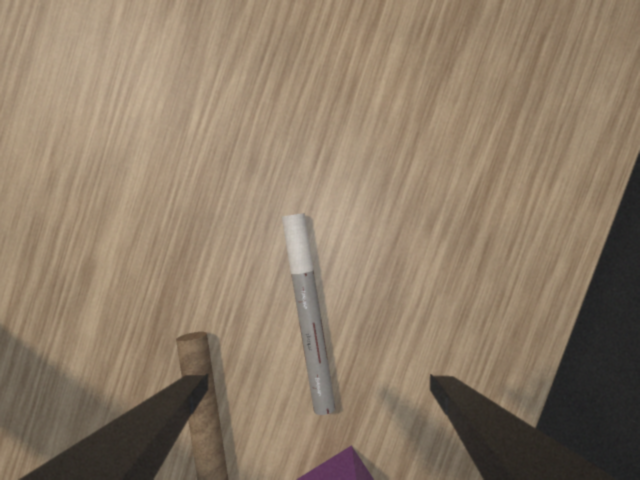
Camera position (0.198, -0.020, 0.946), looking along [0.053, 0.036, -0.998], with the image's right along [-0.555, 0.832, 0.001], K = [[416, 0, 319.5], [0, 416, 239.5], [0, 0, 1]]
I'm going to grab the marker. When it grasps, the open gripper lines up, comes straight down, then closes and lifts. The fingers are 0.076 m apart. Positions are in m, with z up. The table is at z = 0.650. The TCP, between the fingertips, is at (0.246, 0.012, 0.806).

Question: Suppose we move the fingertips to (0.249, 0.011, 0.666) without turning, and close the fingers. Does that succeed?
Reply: No.

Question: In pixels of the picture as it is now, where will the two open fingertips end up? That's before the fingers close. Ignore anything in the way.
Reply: (259, 301) and (370, 301)
